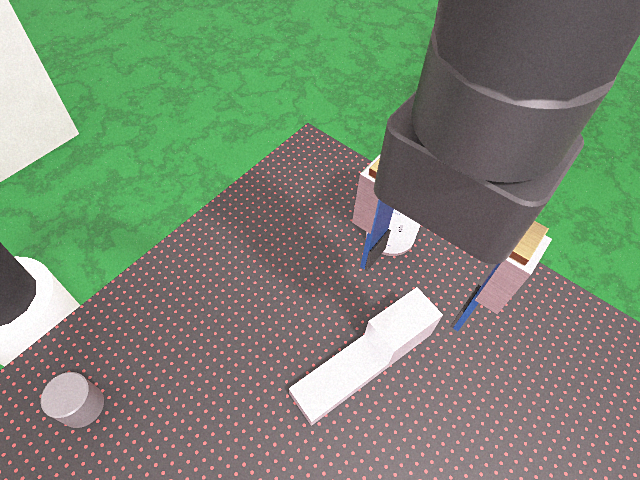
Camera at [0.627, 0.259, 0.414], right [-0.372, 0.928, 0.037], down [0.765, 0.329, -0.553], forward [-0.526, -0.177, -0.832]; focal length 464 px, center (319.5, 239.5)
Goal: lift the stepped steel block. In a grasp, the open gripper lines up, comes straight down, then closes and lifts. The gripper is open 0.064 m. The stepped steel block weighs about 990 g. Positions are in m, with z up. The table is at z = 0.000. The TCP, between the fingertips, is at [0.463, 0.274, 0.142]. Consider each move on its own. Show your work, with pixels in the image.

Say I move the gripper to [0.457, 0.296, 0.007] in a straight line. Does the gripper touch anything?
Path of the gripper's tip: [416, 285] to [410, 358]
Height above the table: 0.142 m to 0.007 m
After 0.098 m, a finger hits the stepped steel block at [373, 327].
Answer: Yes

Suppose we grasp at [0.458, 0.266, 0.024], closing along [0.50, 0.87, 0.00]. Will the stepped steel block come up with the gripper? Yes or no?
Open fingertips: [358, 313] and [406, 368]
Their height above the table: 0.024 m
Way in: clear.
The fingers overlap it by 0.021 m from their tips.
Width at the pads: 0.033 m
Once gripped, the pads press on it head-on.
Weight: about 990 g
Center of mass: [381, 344], 0.001 m horizontally from the middle of where it's gripped
The pads can hold that.
Answer: Yes

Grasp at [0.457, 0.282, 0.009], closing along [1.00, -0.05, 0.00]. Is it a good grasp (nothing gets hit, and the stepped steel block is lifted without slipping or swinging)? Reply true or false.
Open fingertips: [383, 384] and [407, 322]
Their height above the table: 0.009 m
Way in: a finger hits the stepped steel block at [403, 299].
Answer: false

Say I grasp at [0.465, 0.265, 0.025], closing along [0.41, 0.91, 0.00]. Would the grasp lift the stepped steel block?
Open fingertips: [351, 321] and [405, 372]
Their height above the table: 0.025 m
Way in: clear.
The fingers overlap it by 0.020 m from their tips.
Width at the pads: 0.034 m
Once gripped, the pads press on it head-on.
Weight: about 990 g
Center of mass: [381, 344], 0.003 m horizontally from the middle of where it's gripped
The pads can hold that.
Answer: Yes.

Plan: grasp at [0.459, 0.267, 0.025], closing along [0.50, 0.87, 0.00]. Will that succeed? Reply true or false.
Open fingertips: [358, 314] and [407, 369]
Their height above the table: 0.025 m
Way in: clear.
The fingers overlap it by 0.020 m from their tips.
Width at the pads: 0.033 m
Once gripped, the pads press on it head-on.
Weight: about 990 g
Center of mass: [381, 344], 0.001 m horizontally from the middle of where it's gripped
The pads can hold that.
Answer: true

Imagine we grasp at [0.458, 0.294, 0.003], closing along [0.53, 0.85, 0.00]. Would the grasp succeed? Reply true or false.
Open fingertips: [384, 332] and [431, 388]
Their height above the table: 0.003 m
Way in: a finger hits the stepped steel block at [380, 319].
Answer: false
